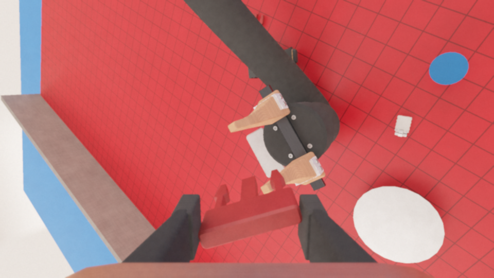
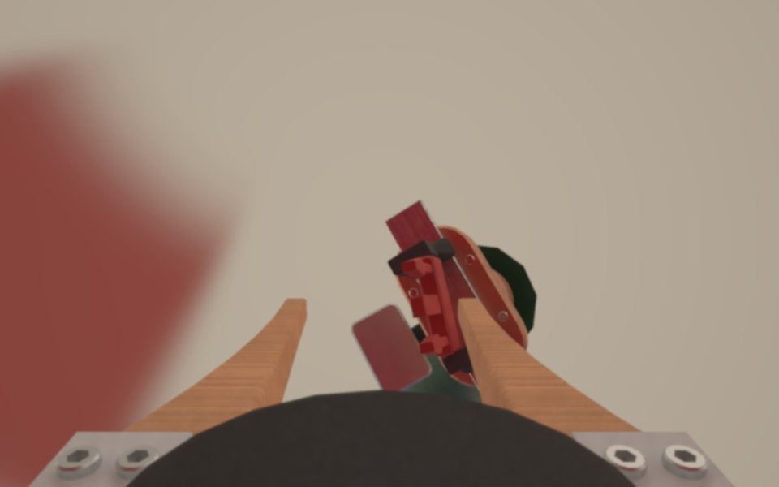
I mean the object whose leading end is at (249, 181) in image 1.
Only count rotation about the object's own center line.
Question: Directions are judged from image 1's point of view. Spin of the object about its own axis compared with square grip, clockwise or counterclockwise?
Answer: counterclockwise
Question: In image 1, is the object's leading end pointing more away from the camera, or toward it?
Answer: away
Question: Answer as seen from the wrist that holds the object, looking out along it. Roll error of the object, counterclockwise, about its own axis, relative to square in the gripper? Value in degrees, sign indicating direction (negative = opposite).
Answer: 17
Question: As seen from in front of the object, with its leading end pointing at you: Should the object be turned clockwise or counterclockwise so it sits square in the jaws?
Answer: counterclockwise
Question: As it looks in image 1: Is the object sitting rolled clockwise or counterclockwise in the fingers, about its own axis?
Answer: counterclockwise
